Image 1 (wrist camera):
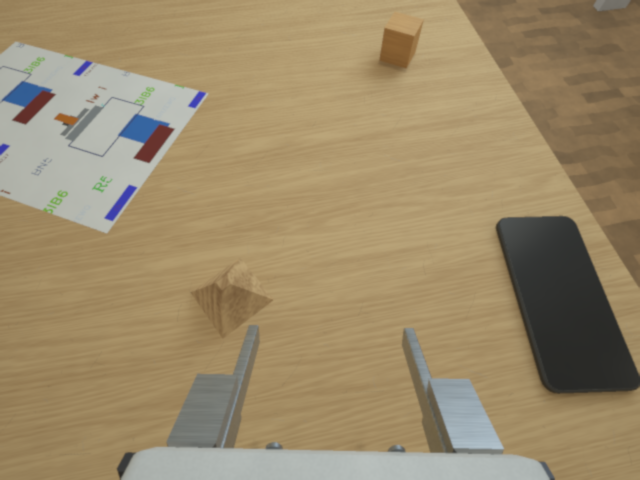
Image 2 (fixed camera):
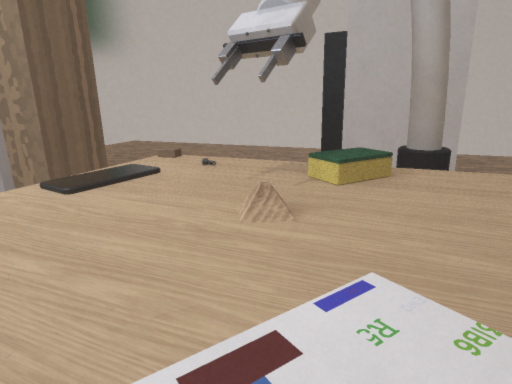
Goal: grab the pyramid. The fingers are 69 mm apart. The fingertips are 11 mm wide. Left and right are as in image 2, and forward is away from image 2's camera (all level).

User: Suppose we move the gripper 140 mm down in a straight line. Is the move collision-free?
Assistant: No
